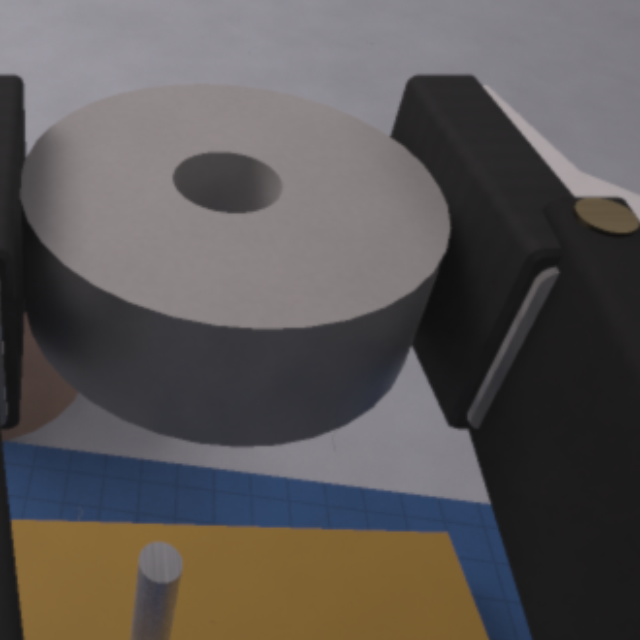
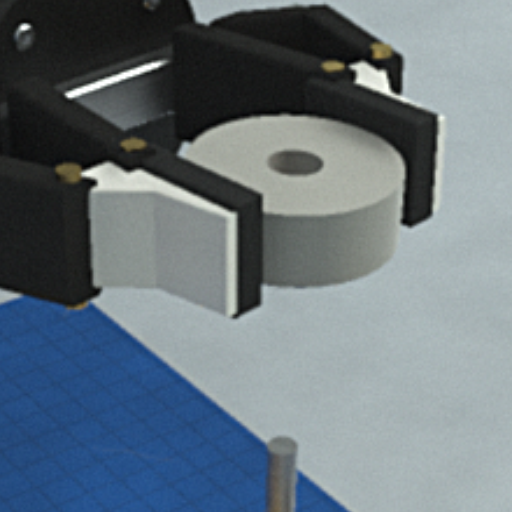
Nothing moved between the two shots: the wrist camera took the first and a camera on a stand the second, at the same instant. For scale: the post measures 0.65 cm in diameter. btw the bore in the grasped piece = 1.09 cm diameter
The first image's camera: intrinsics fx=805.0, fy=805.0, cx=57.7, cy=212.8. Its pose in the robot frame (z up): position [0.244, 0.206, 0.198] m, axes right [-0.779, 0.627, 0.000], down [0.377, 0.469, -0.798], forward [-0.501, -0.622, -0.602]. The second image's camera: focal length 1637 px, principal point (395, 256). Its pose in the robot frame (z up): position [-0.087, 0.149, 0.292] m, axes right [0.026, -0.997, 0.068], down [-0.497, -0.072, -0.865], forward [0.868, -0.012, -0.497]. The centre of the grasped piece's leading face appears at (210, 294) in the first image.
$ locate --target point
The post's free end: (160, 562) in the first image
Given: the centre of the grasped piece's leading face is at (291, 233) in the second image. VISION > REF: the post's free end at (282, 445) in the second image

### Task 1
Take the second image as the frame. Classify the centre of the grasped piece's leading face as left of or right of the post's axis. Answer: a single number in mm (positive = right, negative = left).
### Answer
0.1

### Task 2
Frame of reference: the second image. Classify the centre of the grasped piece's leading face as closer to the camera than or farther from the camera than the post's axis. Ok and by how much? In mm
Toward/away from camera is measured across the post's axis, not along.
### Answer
Closer, 2.4 mm

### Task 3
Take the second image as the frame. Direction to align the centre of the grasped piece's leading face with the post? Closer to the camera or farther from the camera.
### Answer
Farther

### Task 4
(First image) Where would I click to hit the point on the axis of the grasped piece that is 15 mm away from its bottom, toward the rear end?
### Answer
(226, 183)

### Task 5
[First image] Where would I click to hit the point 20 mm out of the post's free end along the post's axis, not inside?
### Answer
(172, 481)

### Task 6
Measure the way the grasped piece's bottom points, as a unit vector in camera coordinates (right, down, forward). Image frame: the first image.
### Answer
[0.01, 0.80, 0.60]

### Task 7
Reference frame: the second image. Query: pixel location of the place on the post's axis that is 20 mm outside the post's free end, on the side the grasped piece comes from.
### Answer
(285, 366)

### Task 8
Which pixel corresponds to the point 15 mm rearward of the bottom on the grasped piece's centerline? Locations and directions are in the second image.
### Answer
(295, 164)

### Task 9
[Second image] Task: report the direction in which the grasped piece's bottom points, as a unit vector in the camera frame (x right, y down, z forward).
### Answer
[-0.07, 0.87, 0.50]

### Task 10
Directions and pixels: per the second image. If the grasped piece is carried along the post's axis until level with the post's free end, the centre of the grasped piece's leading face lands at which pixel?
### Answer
(282, 452)

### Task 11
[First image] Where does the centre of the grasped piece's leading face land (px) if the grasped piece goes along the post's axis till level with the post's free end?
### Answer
(170, 551)

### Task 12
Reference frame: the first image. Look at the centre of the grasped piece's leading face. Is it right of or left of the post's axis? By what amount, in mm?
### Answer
Right, 1.3 mm

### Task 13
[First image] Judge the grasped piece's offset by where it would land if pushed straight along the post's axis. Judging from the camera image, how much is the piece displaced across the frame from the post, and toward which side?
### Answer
1.3 mm toward the right
